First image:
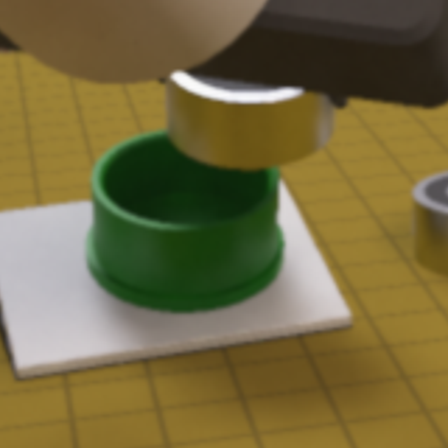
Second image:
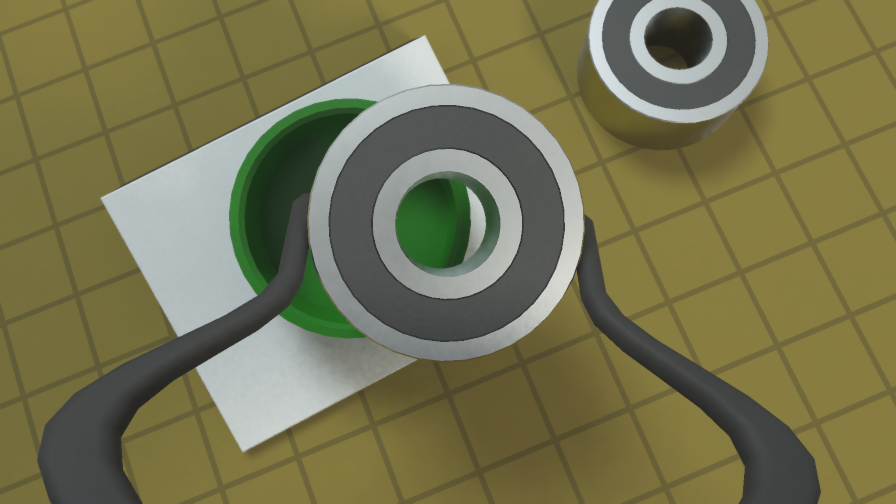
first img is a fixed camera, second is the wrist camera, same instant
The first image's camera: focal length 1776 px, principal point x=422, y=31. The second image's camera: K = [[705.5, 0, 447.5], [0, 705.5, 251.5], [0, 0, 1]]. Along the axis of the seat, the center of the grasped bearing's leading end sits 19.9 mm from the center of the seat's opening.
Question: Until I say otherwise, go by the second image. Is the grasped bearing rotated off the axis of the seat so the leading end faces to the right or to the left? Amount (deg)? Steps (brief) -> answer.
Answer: Leading end at x=441, y=223
20 mm back along its center line: x=447, y=224
If it were straight, that would be at x=451, y=224
The difference has a component of 3.2 px to the left
At about 6.14 px/mm, that's 3.2 / 6.14 = 0.5 mm
Its tail end leans asin(0.5 / 20) = 1° that way, so its leading end points to the right
=> 1° right
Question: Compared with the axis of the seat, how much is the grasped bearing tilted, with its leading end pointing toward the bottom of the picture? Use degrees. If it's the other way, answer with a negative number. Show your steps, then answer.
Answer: Leading end at x=441, y=223
20 mm back along its center line: x=447, y=224
If it were straight, that would be at x=451, y=224
The difference has a component of 0.1 px toward the top of the picture
At about 6.17 px/mm, that's 0.1 / 6.17 = 0.0 mm
Its tail end leans asin(0.0 / 20) = 0° that way
=> 0
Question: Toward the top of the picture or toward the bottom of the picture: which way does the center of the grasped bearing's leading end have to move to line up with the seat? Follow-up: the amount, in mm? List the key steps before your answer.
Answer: Leading end at x=441, y=223, seat at x=351, y=219
Gap along the axis ≈ 19.9 mm
Pushed straight in, it lands at x=433, y=223
Its miss has a component of 3.7 px toward the bottom of the picture
Scale that way ≈ 4.61 px/mm
Offset = 3.7 / 4.61 = 0.8 mm
=> 0.8 mm up
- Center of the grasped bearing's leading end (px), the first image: x=250, y=124
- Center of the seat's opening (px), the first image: x=186, y=176
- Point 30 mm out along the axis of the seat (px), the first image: x=187, y=82
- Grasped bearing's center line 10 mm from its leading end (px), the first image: x=250, y=92
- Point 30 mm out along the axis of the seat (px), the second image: x=344, y=219
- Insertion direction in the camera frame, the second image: [-0.09, -0.05, 0.99]
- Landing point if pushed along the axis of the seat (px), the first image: x=248, y=186
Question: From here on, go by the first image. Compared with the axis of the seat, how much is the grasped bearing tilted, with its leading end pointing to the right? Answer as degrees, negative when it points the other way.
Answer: 1
